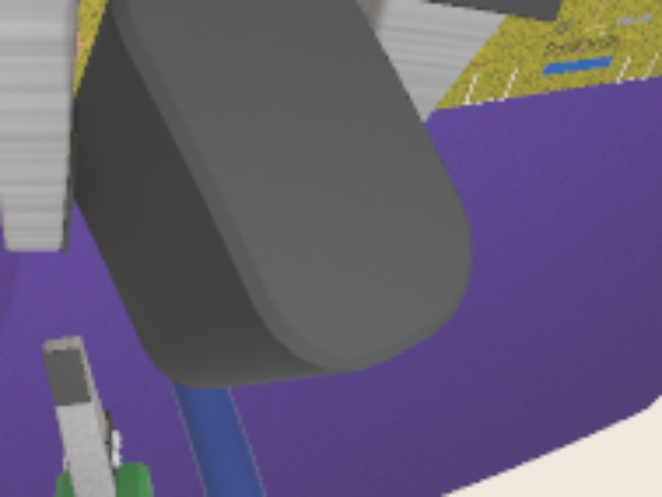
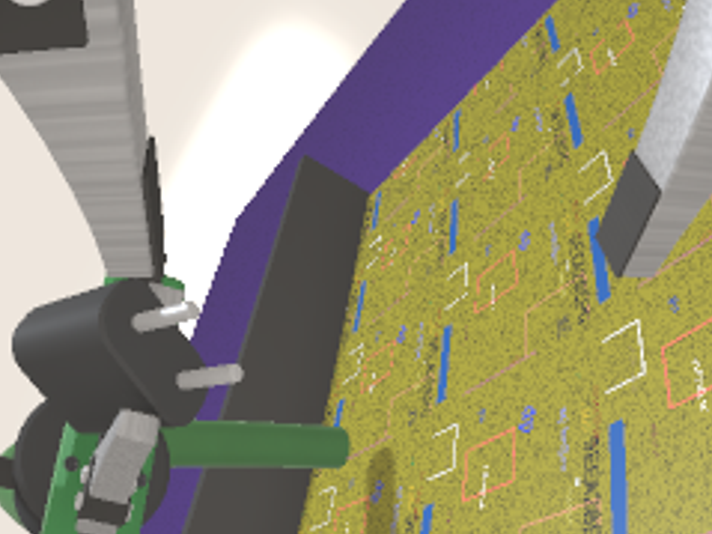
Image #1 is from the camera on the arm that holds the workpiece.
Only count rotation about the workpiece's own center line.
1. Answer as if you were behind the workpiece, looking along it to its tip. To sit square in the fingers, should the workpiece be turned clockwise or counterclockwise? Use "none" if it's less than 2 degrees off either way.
Clockwise
